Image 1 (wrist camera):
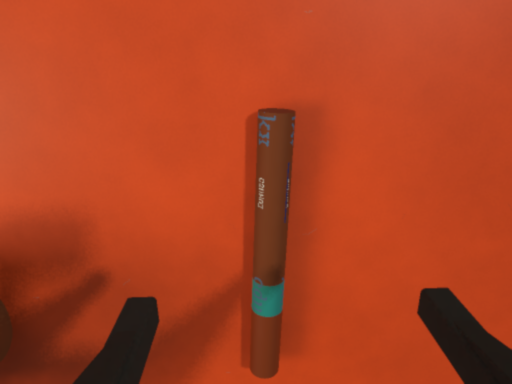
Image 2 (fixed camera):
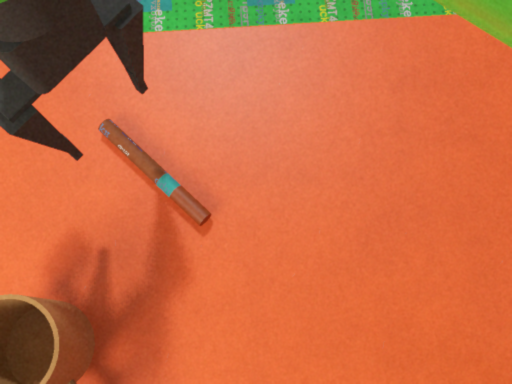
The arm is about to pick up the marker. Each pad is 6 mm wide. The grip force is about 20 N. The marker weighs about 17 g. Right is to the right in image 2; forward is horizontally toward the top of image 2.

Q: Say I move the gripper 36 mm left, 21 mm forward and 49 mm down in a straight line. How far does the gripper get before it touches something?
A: All the way
